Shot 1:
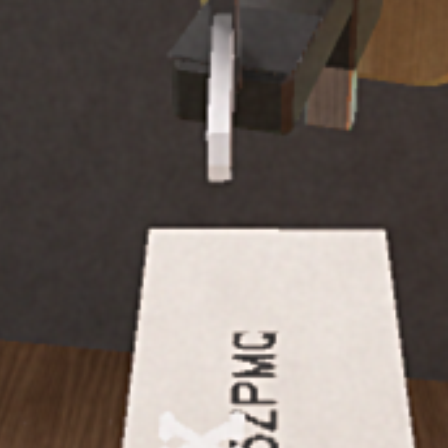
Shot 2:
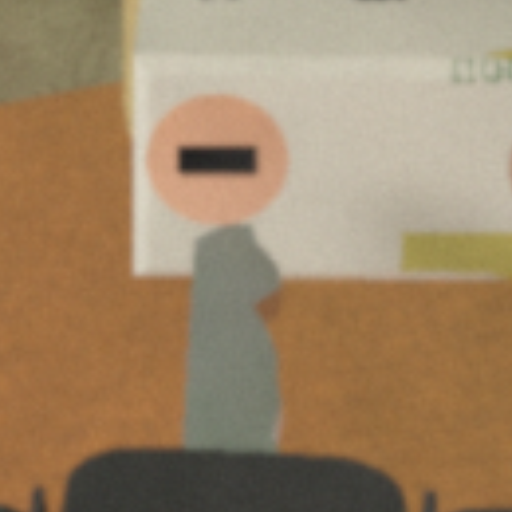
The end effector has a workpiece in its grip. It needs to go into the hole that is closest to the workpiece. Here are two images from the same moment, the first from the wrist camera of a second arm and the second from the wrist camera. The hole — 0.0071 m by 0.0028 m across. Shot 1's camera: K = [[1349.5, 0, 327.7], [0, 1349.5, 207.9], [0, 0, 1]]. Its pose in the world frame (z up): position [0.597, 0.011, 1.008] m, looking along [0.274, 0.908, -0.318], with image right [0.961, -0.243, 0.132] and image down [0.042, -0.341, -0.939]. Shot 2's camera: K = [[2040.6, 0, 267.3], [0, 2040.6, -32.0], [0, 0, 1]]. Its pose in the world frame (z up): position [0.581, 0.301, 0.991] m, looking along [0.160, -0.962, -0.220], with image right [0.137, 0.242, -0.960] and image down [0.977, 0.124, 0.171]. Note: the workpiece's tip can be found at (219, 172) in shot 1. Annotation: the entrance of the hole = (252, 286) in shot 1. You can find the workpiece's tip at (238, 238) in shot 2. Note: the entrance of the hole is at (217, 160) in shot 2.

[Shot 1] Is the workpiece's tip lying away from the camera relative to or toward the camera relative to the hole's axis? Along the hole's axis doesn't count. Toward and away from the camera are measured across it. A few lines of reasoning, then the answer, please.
Shot 1: leading end at (219, 172), hole at (252, 286)
Shot 2: leading end at (238, 238), hole at (217, 160)
Let g be the gap along the axis, d the offset away from shot 1's camera, and s the offset to the right in shot 1
s ≈ -3.8 mm
In shot 1 it looks 12.6 mm out along the axis: 0.6 g - 0.8 d - 0.02 s = 12.6
In shot 2 it looks 1.8 mm across the axis (right is positive): 1.0 d + 0.04 s = 1.8
Solving: g = 23.5 mm, d = 2.0 mm
Answer: Away
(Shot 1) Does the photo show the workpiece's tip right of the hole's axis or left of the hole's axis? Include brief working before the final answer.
Leading end at (219, 172), hole at (252, 286)
Gap along the axis ≈ 23.3 mm
Pushed straight in, it lands at (213, 301)
Its miss has a component of 39.5 px left
Scale that way ≈ 10.39 px/mm
Offset = 39.5 / 10.39 = 3.8 mm
Answer: Left
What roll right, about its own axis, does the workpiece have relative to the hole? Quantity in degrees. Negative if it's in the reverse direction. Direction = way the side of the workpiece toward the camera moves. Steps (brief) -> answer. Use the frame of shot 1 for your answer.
Across its leading end, its midline runs from (208, 173) to (229, 172)
Matched to the hole, that would run from (208, 172) to (229, 172)
So it's rolled about 2° left
Answer: -2
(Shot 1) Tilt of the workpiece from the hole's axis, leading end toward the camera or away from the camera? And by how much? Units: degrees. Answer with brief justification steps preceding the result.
Leading end at (219, 172)
30 mm back along its center line: (223, 48)
If it were straight, that would be at (225, 49)
The difference has a component of 1.0 px toward the camera
At about 6.92 px/mm, that's 1.0 / 6.92 = 0.1 mm
Its rear end leans asin(0.1 / 30) = 0° that way
Answer: 0 degrees
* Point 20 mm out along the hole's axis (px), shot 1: (253, 175)
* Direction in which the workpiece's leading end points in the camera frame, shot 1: [0.05, 0.56, -0.83]
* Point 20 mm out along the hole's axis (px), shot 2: (214, 263)
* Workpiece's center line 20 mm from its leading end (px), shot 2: (236, 368)
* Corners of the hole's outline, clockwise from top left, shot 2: (177, 144), (257, 146), (257, 175), (177, 173)
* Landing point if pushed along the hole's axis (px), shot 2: (238, 120)
